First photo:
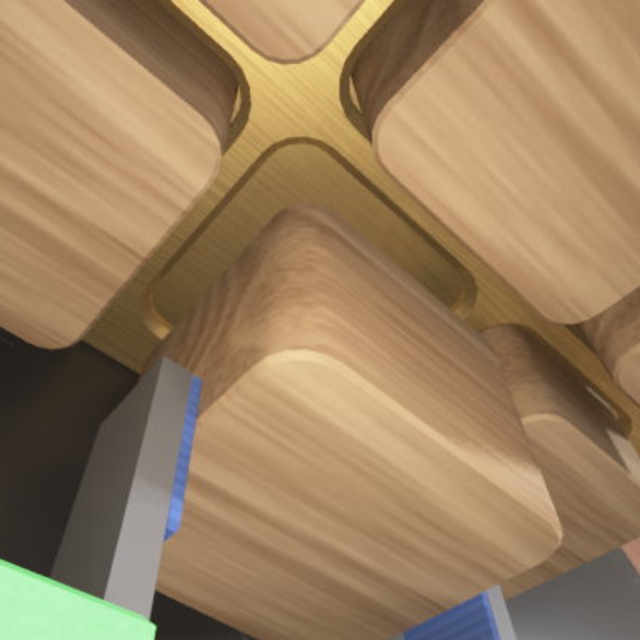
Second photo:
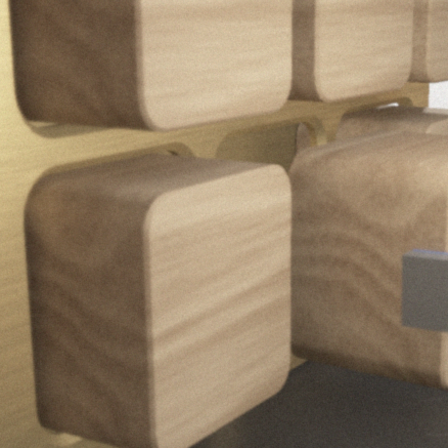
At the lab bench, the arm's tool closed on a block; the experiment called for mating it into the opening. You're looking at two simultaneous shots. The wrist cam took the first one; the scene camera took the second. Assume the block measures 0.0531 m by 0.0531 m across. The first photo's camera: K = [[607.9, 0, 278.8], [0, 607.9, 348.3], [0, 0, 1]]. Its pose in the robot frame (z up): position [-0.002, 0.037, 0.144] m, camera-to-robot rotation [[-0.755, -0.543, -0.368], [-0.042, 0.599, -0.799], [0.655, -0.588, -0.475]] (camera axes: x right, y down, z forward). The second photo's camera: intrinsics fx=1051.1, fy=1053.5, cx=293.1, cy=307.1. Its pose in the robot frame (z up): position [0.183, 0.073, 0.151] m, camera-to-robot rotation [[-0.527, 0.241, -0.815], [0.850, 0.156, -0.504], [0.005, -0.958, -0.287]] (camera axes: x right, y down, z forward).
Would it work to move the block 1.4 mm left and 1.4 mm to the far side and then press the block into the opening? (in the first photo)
Not yet. That move goes the wrong way. Swing the block's back end 2 degrees right, pivoting on its leading end. Move the block 1.4 mm left and 1.4 mm to the near side. Then guide it straight in.
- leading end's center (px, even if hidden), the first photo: (315, 364)
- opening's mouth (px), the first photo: (306, 304)
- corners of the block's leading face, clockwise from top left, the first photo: (303, 189), (503, 357), (323, 486), (137, 370)
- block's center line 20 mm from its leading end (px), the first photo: (314, 434)
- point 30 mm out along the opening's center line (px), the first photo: (309, 396)
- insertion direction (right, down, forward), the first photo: [0.01, -0.62, 0.79]
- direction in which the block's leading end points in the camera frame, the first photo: [0.05, -0.59, 0.80]
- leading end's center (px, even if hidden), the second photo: (340, 239)
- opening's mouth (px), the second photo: (274, 232)
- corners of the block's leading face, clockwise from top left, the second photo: (287, 155), (388, 129), (384, 308), (288, 360)
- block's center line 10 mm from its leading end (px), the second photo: (374, 244)
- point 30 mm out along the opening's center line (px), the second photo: (375, 246)
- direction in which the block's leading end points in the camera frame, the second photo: [-0.84, -0.16, 0.51]
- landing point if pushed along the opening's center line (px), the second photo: (278, 231)
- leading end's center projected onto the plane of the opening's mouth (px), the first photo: (312, 309)
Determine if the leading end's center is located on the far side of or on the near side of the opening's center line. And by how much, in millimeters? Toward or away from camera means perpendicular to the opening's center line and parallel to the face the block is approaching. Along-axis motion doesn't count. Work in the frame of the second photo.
far side, 1.9 mm
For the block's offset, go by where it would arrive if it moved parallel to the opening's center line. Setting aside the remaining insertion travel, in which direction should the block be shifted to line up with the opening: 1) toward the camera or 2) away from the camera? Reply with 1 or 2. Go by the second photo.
1
